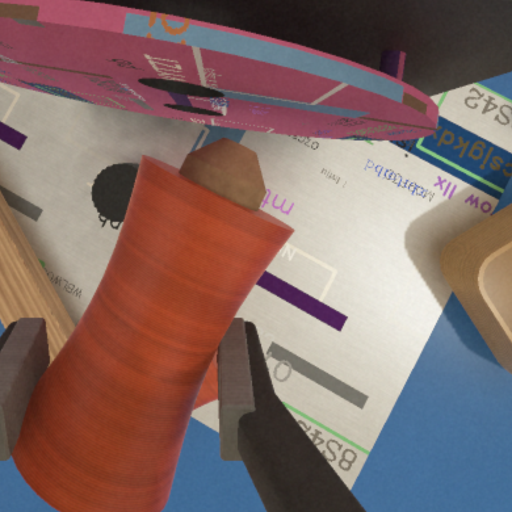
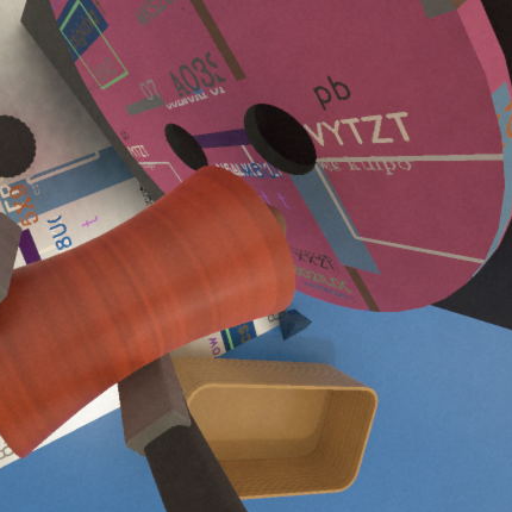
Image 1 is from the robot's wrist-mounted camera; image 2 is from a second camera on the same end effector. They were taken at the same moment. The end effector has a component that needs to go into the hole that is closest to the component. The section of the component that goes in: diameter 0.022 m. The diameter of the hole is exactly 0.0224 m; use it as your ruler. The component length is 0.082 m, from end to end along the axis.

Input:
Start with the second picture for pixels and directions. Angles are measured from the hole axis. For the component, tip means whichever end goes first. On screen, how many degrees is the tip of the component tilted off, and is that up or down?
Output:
14°, down
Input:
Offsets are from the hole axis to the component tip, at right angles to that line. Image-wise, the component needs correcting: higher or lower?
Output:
Higher
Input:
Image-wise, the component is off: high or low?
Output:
Low
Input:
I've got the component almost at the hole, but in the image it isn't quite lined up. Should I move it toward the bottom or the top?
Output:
top
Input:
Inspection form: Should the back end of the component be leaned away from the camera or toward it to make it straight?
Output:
The back end should be leaned 9° away from the camera.
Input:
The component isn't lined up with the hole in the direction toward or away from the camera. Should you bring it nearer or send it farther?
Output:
Nearer
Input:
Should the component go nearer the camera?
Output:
Yes
